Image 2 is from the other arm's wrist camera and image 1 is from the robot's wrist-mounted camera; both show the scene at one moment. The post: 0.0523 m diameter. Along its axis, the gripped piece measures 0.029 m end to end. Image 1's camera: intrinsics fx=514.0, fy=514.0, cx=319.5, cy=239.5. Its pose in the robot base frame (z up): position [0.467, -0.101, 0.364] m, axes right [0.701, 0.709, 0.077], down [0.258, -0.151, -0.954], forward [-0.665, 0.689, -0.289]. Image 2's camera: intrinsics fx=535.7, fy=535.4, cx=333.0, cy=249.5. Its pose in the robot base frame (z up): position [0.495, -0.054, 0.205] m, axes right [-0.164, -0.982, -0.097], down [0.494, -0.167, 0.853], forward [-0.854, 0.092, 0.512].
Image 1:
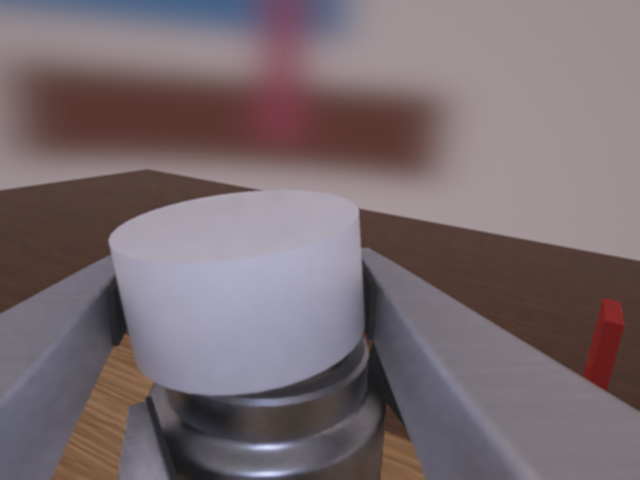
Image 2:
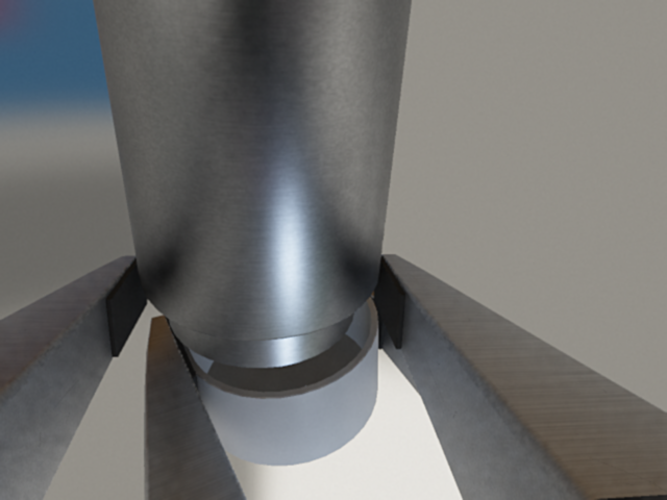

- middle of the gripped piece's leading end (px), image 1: [251, 327]
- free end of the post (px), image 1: [268, 341]
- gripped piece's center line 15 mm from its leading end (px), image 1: [244, 272]
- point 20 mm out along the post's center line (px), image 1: [268, 269]
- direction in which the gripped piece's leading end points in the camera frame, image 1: [0.08, 0.95, 0.32]
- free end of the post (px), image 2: [263, 305]
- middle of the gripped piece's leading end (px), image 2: [280, 320]
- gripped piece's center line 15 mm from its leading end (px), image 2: [285, 356]
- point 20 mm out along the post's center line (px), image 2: [264, 357]
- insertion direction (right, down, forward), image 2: [0.05, -0.85, -0.53]
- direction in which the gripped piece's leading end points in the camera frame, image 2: [-0.05, -0.82, -0.57]
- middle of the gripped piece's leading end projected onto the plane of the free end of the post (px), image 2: [280, 305]
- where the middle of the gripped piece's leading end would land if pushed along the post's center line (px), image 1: [251, 346]
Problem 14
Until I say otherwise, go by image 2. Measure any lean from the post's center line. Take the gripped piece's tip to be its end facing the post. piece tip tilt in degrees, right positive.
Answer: -6
